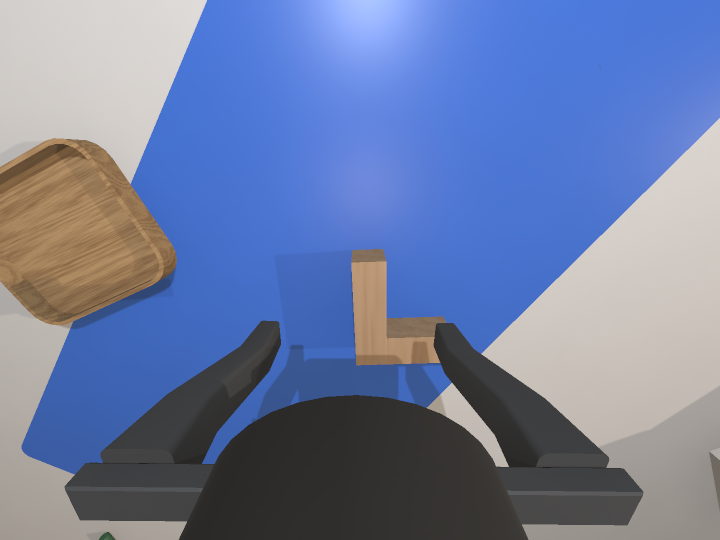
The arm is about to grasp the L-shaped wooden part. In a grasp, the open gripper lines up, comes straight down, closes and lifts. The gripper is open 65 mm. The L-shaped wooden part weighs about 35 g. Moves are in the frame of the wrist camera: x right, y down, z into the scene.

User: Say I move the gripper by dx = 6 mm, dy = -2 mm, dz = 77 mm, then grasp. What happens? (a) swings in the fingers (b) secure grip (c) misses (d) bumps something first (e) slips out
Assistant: b

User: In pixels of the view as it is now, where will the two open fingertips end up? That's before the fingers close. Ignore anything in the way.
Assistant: (318, 306) and (414, 307)

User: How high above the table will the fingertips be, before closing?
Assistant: 6 mm
